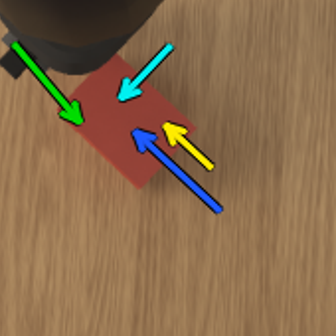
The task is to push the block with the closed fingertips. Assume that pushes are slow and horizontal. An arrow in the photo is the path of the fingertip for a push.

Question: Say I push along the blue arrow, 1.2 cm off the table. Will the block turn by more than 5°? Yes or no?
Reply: No
